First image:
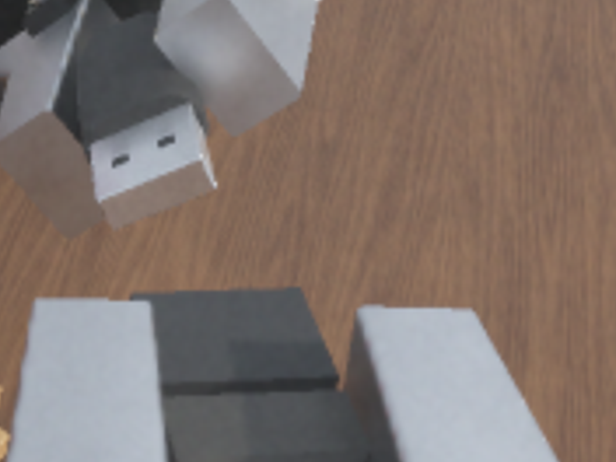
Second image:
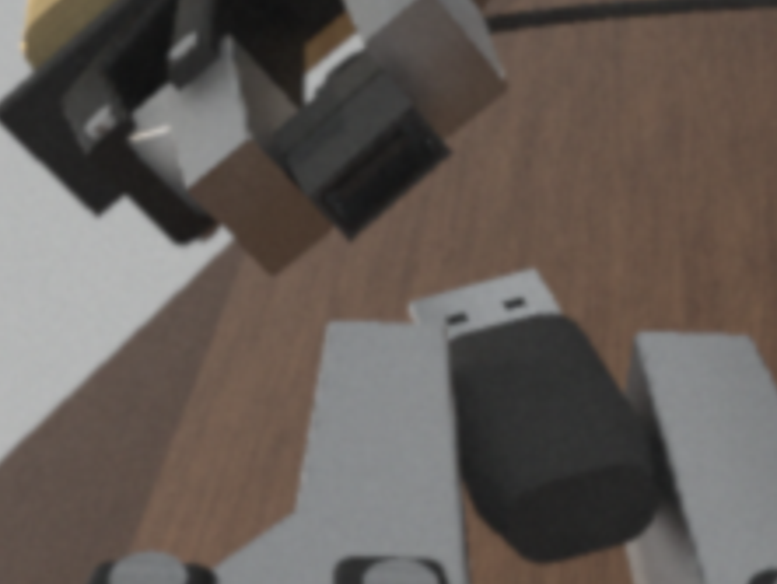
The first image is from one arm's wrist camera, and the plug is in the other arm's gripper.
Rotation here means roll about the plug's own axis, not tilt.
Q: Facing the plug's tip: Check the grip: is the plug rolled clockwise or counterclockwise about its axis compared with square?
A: clockwise
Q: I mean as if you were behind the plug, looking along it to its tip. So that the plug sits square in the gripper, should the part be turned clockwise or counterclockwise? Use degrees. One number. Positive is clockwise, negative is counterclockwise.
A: +15
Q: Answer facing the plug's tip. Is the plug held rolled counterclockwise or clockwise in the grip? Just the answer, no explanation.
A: clockwise
